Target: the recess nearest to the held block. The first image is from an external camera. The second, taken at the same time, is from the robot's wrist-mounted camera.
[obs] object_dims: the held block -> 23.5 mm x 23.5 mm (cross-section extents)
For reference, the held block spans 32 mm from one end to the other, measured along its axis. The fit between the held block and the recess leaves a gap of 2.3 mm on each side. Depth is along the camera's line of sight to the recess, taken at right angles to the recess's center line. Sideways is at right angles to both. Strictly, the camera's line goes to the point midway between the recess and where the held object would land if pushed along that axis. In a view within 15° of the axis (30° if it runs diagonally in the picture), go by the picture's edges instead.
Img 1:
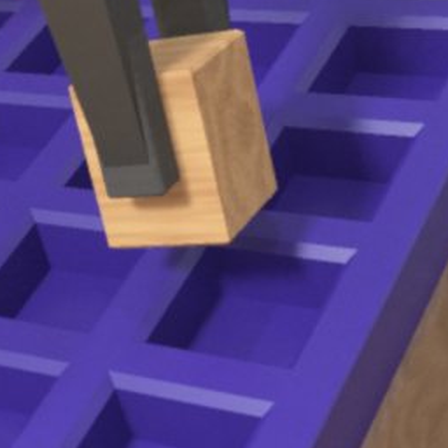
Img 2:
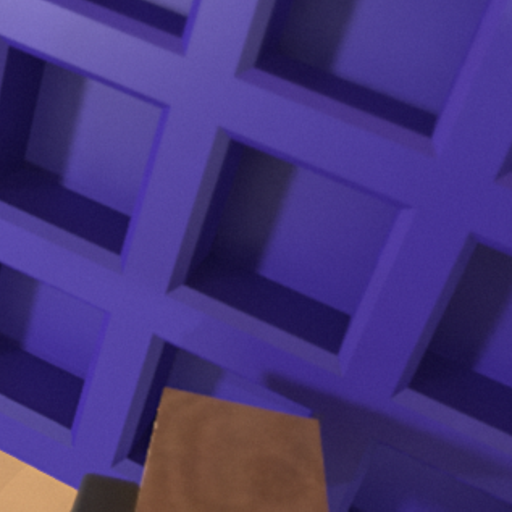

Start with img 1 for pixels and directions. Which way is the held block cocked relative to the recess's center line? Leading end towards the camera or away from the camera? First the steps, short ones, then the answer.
If it were straight, the held block would be seen about 53° from end-on
It's seen about 70° from end-on
Its rear end leans 70 - 53 = 17° away from the camera, so its leading end points towards the camera
Answer: towards
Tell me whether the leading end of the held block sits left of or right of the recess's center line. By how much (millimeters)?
5.2 mm left
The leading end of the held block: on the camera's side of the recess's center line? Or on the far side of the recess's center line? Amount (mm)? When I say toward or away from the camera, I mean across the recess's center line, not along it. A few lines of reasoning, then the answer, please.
Img 1: leading end at (195, 221), recess at (243, 294)
Img 2: leading end at (224, 467), recess at (211, 443)
Let g be the gap along the axis, d the offset away from img 1's camera, and s the offset to the right in img 1
s ≈ -5.2 mm
In img 1 it looks 14.9 mm out along the axis: 0.77 g + 0.64 d + 0.01 s = 14.9
In img 2 it looks 2.0 mm out along the axis: 0.7 g - 0.44 d + 0.57 s = 2.0
Solving: g = 12.4 mm, d = 8.4 mm
Answer: 8.4 mm to the far side
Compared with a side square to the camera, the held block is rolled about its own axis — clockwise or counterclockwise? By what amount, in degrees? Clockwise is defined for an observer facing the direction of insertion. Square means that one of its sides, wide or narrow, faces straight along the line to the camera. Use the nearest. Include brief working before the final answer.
Across its leading end, its midline runs from (141, 223) to (251, 218)
Square to the camera, that would run from (136, 235) to (254, 207)
So it's rolled about 28° clockwise
Answer: 28° clockwise
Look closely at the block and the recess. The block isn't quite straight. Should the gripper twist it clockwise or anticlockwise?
clockwise
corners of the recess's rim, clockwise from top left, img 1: (205, 237), (343, 255), (286, 359), (142, 334)
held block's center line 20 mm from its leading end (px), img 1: (170, 117)
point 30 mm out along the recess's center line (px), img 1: (211, 162)
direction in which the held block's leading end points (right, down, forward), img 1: [0.25, 0.91, 0.32]
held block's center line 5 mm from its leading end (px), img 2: (222, 490)
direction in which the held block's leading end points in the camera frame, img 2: [-0.01, -0.23, 0.97]
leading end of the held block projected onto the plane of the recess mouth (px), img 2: (248, 415)
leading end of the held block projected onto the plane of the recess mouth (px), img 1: (208, 273)
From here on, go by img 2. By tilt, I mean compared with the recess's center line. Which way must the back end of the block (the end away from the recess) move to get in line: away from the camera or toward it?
Away from the camera
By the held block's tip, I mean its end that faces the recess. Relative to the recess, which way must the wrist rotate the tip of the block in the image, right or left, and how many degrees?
Right, 14 degrees
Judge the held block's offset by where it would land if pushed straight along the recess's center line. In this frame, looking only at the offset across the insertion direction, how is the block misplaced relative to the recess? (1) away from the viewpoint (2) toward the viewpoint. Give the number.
2
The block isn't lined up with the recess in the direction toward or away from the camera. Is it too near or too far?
Too near
